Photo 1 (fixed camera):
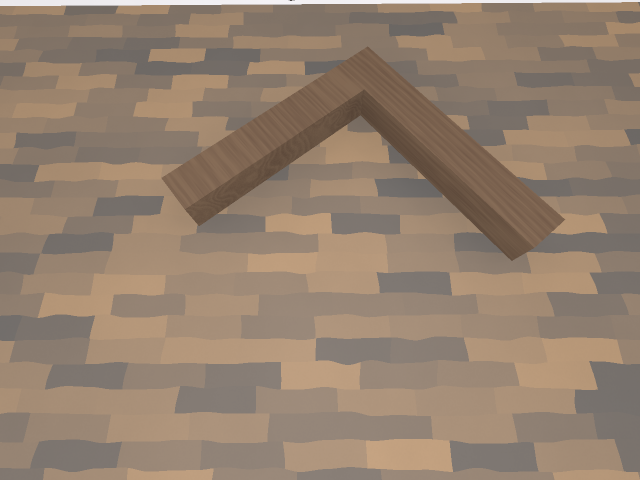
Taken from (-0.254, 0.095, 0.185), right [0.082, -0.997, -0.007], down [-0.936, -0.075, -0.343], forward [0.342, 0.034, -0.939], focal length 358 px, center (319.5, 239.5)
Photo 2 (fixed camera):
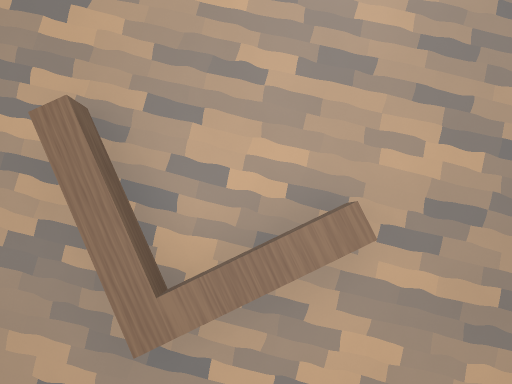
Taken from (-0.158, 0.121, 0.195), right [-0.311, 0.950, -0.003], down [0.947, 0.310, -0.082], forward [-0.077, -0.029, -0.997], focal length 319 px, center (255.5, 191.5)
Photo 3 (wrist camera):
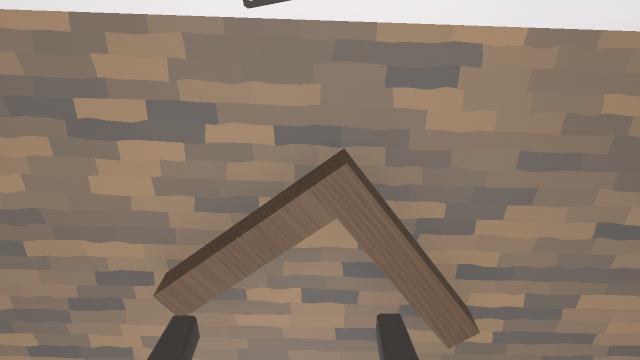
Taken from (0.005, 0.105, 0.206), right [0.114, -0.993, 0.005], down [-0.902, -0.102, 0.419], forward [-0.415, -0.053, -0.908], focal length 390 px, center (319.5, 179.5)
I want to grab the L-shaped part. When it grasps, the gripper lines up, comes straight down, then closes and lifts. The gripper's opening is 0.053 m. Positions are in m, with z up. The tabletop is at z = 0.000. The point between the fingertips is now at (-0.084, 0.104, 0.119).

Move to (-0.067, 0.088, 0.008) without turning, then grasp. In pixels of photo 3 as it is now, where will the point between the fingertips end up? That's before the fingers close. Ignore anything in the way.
(335, 150)

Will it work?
No.
